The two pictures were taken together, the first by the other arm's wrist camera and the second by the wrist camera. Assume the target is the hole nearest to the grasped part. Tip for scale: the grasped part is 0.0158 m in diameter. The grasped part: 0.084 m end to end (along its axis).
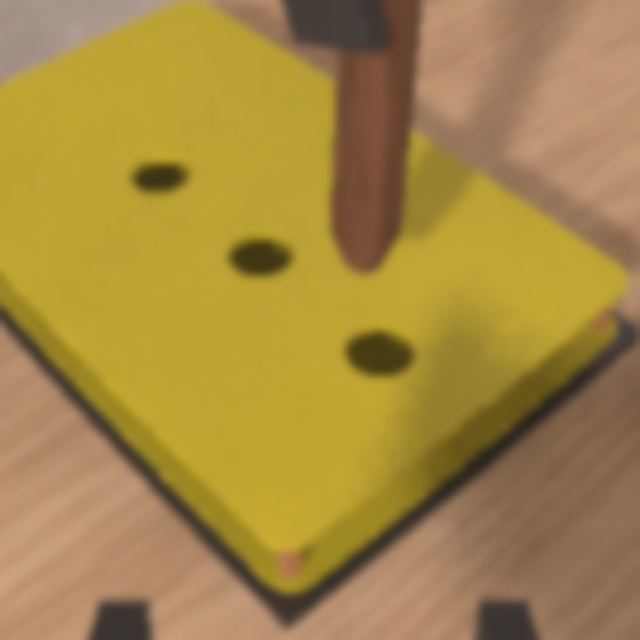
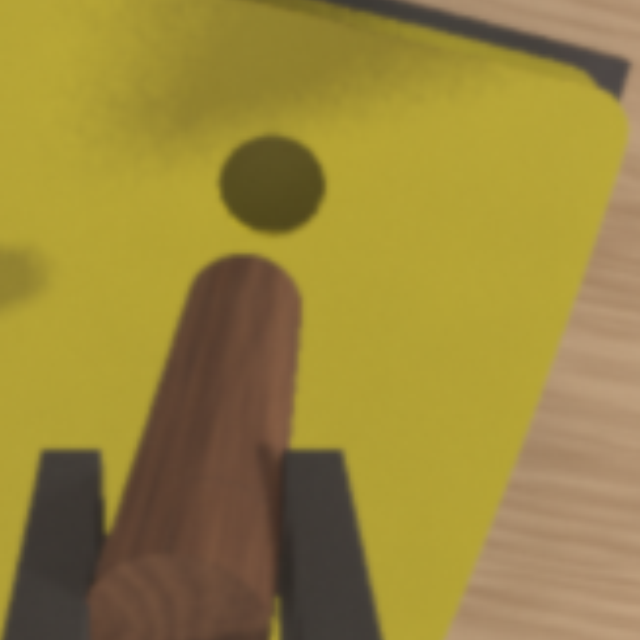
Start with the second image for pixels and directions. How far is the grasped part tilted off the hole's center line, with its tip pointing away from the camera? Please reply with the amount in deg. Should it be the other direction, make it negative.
0

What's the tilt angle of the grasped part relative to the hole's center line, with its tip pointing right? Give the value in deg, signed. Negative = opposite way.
+4

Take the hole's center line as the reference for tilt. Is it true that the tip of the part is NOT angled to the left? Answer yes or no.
yes

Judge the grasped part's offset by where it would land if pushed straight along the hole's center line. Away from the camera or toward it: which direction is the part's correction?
Toward the camera.

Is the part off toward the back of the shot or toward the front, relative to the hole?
Toward the back

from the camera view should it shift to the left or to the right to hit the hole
to the right

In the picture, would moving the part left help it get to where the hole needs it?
No
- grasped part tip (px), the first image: (362, 260)
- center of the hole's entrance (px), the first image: (380, 350)
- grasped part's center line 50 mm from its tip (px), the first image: (376, 68)
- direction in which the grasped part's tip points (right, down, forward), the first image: [-0.02, 0.72, 0.70]
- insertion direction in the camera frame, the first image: [0.02, 0.68, 0.73]
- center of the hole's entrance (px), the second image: (271, 186)
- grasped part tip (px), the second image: (248, 283)
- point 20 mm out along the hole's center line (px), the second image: (273, 227)
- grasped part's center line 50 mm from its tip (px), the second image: (215, 448)
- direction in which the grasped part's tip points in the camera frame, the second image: [0.11, -0.22, 0.97]
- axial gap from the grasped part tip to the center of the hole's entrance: 23 mm
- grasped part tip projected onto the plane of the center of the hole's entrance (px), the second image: (249, 232)
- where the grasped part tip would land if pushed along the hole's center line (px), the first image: (361, 328)
